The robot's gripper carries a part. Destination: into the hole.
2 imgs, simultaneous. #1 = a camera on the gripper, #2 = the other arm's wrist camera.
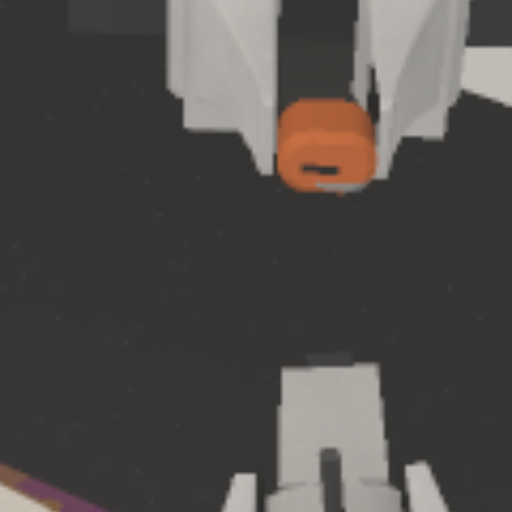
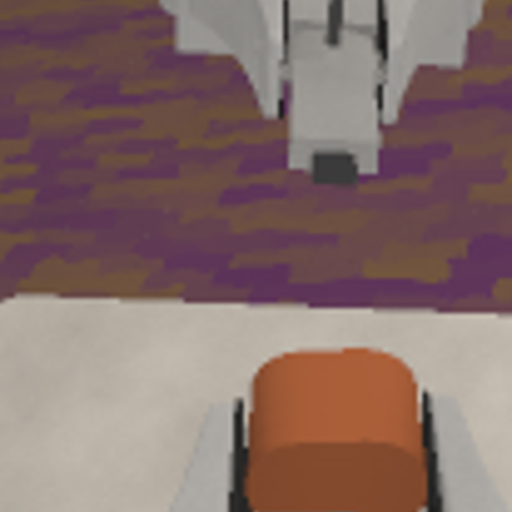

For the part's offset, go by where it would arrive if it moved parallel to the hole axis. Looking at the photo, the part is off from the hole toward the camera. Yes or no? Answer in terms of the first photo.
No
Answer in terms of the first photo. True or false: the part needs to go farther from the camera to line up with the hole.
False
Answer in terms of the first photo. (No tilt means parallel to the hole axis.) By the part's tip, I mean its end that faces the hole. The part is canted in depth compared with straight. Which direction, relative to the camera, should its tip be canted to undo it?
Toward the camera
